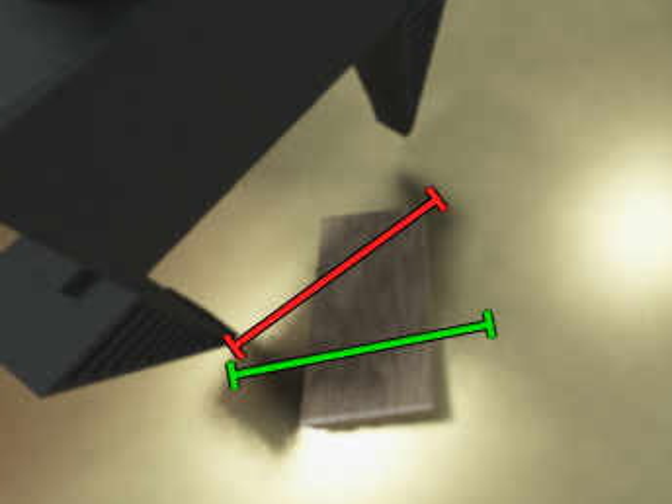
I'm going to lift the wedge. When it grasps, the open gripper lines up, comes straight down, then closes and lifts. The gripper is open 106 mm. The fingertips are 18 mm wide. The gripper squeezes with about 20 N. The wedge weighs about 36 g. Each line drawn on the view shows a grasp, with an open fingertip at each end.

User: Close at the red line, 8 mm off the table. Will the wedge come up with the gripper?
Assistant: No
